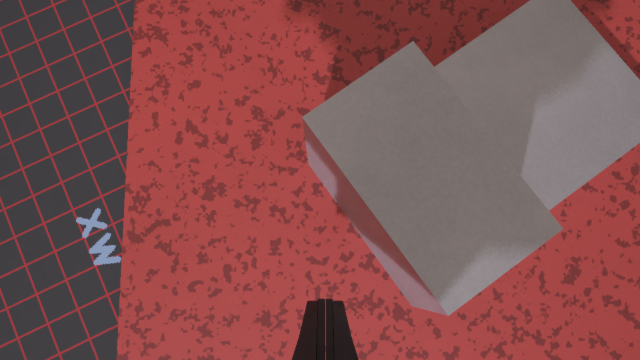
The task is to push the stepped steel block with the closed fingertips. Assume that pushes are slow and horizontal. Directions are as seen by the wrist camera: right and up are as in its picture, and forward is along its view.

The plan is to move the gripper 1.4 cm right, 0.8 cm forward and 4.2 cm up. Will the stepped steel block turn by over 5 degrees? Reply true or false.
true

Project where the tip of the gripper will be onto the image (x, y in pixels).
(376, 148)

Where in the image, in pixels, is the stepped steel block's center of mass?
(453, 162)

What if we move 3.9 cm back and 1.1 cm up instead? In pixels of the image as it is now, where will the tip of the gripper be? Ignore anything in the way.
(327, 300)

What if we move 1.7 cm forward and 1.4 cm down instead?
(324, 346)

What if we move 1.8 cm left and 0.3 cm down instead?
(256, 321)

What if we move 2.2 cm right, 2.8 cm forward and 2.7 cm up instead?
(396, 200)

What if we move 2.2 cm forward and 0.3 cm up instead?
(324, 282)
